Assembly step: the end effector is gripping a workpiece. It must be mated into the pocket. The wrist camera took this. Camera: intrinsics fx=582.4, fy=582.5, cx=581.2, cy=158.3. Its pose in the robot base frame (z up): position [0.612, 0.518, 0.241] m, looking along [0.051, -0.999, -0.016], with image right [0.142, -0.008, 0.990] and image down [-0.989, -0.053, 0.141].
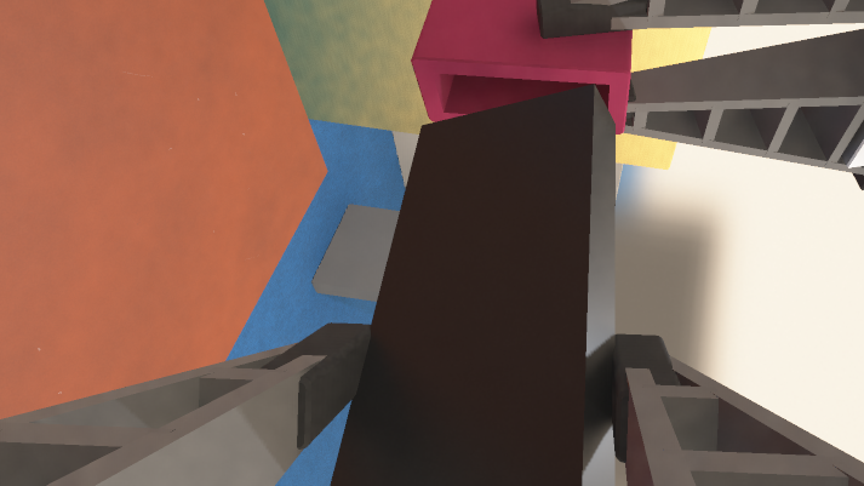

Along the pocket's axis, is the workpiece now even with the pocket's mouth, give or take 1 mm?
No
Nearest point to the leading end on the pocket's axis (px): [514, 144]
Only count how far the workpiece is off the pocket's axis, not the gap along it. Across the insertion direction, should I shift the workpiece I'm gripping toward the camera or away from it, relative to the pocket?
I should shift it away from the camera.
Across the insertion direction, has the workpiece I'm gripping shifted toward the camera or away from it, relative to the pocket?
It has shifted toward the camera.
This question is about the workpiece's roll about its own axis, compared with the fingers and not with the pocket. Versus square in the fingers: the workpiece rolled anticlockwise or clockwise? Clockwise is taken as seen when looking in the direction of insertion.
Anticlockwise
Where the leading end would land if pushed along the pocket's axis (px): [526, 76]
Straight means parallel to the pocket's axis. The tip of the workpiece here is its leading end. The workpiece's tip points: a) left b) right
a
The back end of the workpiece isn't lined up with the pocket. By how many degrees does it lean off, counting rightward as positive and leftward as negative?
+2°
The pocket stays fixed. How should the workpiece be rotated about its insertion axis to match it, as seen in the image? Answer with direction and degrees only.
clockwise 22 degrees
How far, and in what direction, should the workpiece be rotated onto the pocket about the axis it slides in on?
22 degrees clockwise
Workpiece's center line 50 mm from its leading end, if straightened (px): [465, 403]
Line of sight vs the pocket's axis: 49 degrees
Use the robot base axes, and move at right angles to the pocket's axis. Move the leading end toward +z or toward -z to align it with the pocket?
-z
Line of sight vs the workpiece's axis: 51 degrees
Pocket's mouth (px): [522, 99]
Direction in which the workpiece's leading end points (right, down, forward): [0.04, -0.81, 0.59]
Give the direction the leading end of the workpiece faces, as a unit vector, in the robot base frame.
[0.83, -0.54, -0.09]
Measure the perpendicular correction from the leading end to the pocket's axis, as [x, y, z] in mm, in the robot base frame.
[-3.8, -5.7, -0.7]
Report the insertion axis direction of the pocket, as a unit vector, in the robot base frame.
[0.84, -0.54, -0.05]
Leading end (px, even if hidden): [517, 122]
